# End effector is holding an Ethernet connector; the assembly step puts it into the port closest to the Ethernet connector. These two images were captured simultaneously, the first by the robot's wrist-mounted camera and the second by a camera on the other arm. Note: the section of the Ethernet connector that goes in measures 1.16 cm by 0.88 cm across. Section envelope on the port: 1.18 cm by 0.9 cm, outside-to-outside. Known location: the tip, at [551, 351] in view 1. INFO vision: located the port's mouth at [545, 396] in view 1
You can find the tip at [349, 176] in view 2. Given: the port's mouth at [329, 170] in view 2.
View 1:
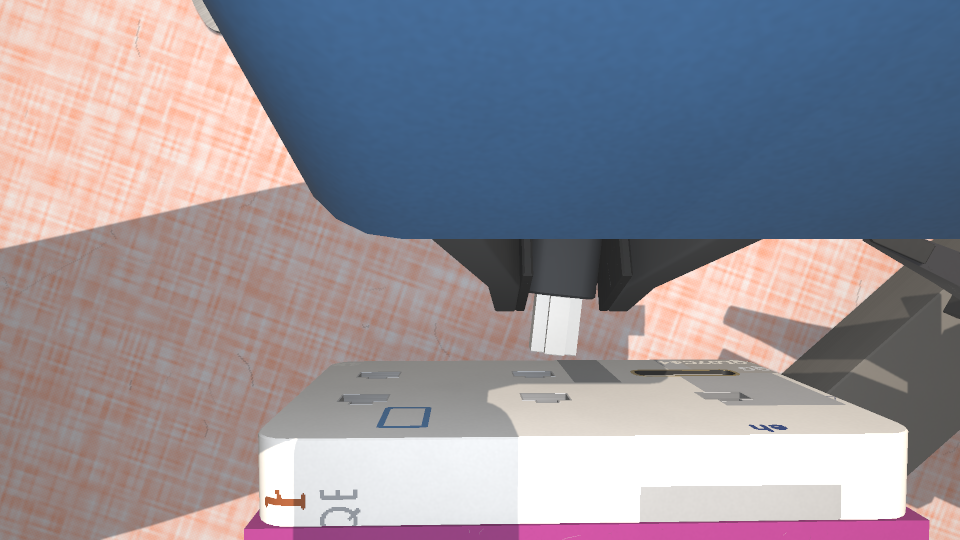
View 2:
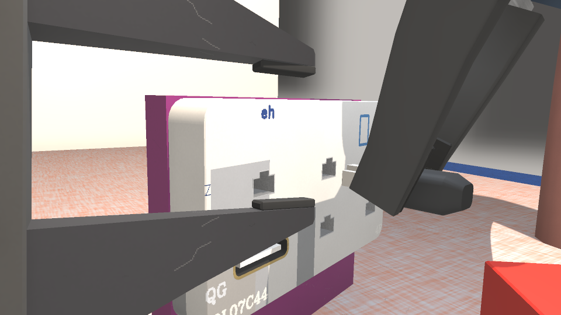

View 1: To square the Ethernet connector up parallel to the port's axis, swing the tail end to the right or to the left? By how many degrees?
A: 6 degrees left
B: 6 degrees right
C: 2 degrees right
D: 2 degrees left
A
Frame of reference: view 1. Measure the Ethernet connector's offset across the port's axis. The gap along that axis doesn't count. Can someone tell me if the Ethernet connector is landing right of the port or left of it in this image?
It's landing right of it.
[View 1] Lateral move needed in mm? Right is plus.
-1.6 mm
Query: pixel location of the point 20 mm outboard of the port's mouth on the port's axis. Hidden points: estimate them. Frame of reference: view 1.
[545, 320]
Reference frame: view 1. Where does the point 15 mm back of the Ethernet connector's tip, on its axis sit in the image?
[558, 294]
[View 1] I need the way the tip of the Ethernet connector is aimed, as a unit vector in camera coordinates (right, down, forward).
[-0.11, 0.99, 0.04]
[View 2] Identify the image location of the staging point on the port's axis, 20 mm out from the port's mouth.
[368, 175]
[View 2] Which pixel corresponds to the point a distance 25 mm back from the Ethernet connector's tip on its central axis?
[401, 185]
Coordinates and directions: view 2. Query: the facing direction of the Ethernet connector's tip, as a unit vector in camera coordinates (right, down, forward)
[-0.72, -0.11, 0.68]
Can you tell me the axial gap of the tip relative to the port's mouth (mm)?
11.6 mm
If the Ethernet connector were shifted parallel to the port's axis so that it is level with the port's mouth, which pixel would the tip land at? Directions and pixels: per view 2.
[326, 173]
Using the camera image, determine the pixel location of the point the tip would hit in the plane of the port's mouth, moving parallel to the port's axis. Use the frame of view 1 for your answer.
[551, 395]
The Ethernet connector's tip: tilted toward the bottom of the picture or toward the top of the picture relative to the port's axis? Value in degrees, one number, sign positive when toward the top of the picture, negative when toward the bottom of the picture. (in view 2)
1
